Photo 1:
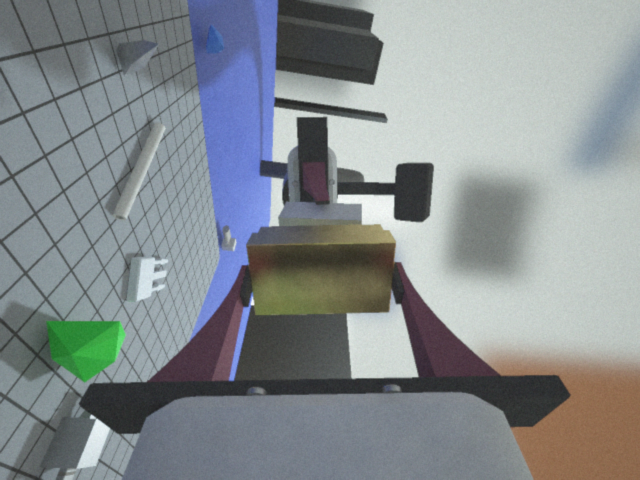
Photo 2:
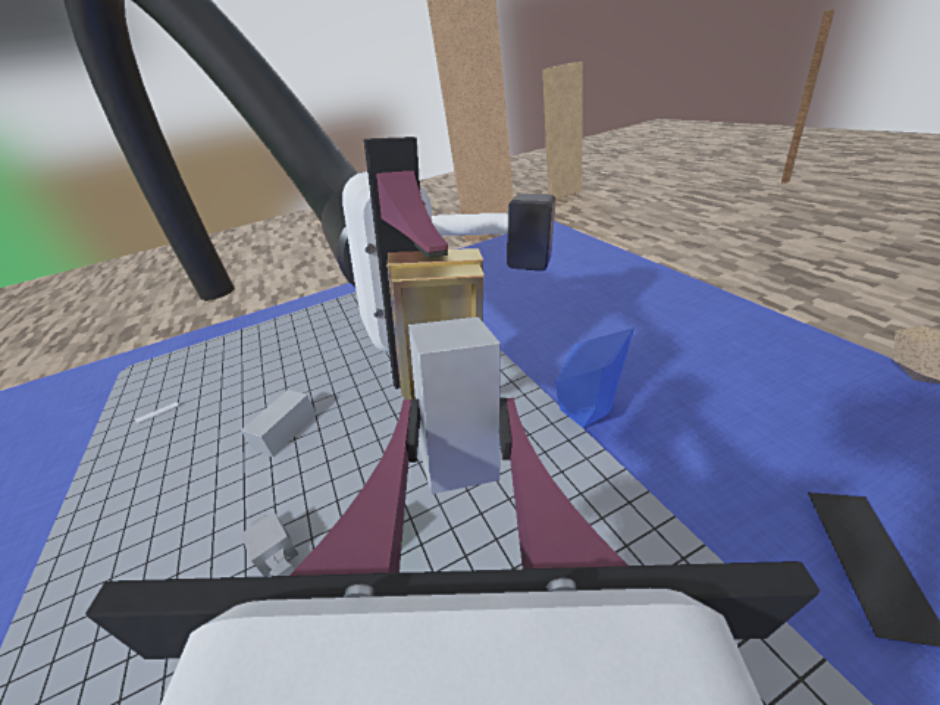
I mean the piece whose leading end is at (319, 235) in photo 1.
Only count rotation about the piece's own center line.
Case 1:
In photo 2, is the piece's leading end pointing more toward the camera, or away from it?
away
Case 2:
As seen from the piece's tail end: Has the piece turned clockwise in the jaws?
no
